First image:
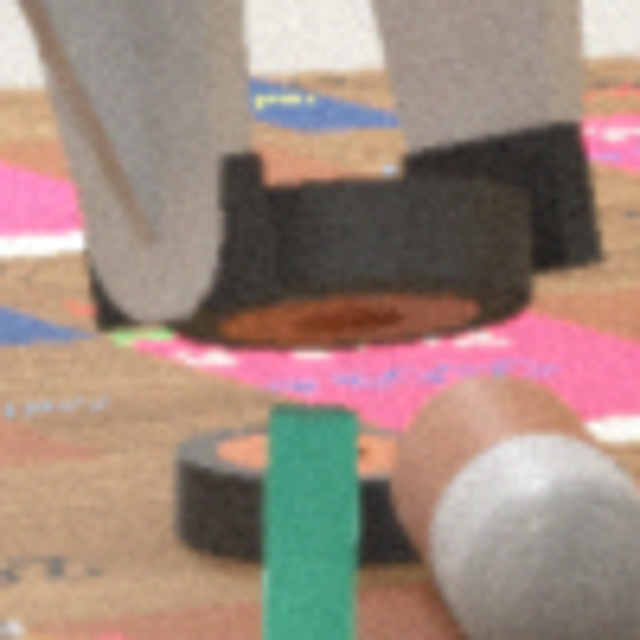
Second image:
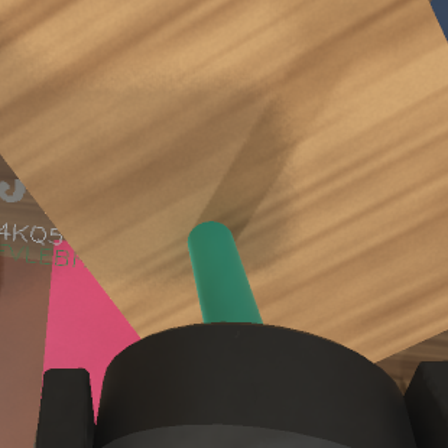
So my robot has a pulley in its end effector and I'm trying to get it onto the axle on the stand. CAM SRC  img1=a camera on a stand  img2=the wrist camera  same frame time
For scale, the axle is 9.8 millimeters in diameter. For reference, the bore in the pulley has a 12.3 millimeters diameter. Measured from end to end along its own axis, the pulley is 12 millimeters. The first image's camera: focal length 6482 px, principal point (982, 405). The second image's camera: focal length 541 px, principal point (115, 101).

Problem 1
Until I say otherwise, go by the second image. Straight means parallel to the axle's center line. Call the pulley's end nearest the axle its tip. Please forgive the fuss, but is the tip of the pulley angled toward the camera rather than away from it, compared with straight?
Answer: Yes
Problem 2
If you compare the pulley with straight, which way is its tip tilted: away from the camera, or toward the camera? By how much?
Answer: Toward the camera, 16 degrees
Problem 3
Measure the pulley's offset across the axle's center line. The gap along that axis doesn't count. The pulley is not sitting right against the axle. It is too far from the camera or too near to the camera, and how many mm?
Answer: Too near to the camera, by 3.7 mm.
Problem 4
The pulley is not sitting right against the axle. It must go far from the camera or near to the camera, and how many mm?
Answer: Far from the camera, by 3.7 mm.
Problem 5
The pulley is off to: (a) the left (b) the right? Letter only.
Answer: a
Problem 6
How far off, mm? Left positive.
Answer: 1.1 mm
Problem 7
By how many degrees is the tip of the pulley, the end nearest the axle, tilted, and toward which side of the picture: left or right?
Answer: 13° to the right
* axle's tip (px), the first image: (314, 410)
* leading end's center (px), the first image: (350, 321)
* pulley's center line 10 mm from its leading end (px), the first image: (343, 229)
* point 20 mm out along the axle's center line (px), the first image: (318, 225)
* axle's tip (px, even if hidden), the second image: (243, 362)
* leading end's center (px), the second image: (245, 399)
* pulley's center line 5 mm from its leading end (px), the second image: (247, 439)
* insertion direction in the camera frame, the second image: [0.01, -0.31, 0.95]
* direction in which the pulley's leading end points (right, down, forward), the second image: [0.15, -0.60, 0.79]
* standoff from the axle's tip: 10.0 mm
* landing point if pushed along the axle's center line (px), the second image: (231, 345)
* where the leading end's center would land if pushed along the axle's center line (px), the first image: (348, 413)
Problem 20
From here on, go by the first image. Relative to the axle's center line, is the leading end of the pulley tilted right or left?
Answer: right
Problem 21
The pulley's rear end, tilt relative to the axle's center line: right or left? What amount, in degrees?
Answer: 6° left
